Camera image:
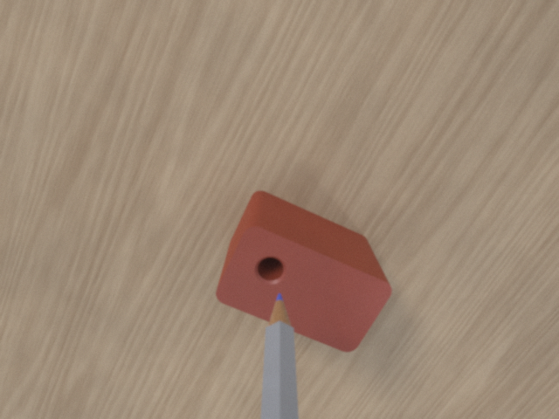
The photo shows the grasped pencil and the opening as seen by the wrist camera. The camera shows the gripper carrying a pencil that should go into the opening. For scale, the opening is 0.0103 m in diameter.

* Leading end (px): (279, 294)
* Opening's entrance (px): (270, 270)
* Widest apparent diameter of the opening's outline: 26 px
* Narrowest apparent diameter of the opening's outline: 23 px
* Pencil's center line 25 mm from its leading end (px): (279, 342)
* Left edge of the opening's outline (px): (257, 270)
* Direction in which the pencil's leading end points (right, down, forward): [0.00, -0.33, 0.94]
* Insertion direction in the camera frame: [0.00, -0.33, 0.94]
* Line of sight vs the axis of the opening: 27.8°
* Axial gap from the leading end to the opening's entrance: 23 mm
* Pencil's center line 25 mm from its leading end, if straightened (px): (279, 342)
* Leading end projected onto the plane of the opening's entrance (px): (279, 263)

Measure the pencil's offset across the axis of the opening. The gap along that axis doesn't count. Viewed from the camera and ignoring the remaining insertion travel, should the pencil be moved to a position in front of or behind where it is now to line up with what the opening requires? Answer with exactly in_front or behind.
behind

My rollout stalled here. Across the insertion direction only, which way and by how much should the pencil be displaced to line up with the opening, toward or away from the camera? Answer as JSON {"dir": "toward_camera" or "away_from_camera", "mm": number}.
{"dir": "away_from_camera", "mm": 3}

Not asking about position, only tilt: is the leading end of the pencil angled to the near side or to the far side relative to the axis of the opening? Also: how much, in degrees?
0.0°
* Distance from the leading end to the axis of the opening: 5 mm
